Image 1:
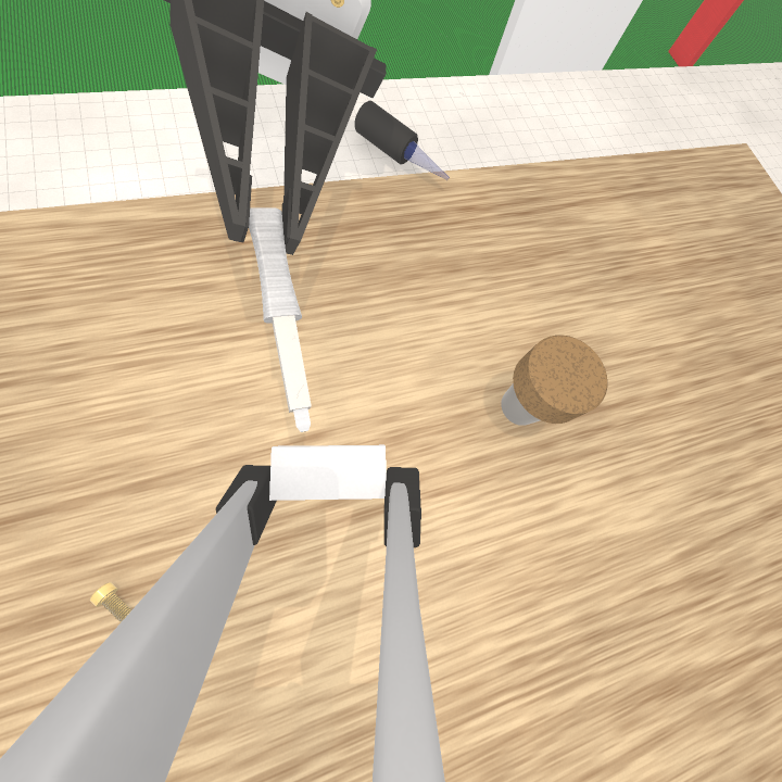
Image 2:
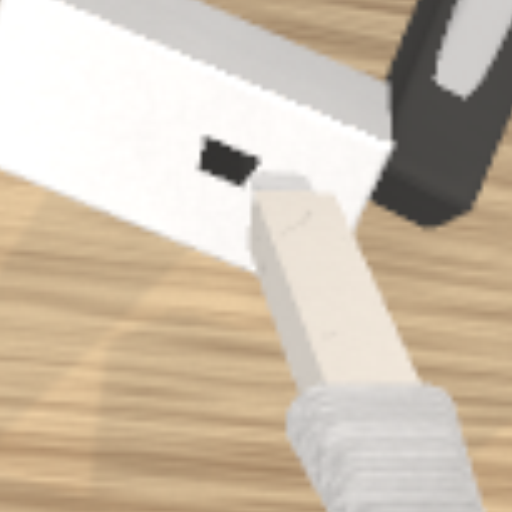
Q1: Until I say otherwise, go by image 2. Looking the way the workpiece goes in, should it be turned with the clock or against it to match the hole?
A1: With it

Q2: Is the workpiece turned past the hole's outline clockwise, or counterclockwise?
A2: counterclockwise

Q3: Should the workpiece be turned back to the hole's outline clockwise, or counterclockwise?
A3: clockwise

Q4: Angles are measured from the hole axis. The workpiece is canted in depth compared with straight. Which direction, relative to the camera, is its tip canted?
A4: Toward the camera

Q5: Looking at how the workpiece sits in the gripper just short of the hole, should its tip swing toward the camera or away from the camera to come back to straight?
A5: Its tip should swing 4.1° away from the camera.

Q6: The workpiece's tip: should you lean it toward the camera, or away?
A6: away

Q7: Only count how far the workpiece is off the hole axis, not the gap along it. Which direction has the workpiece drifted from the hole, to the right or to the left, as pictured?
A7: It has drifted to the right.

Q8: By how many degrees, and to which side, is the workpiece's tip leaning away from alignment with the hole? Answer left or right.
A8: 11.2 degrees, left
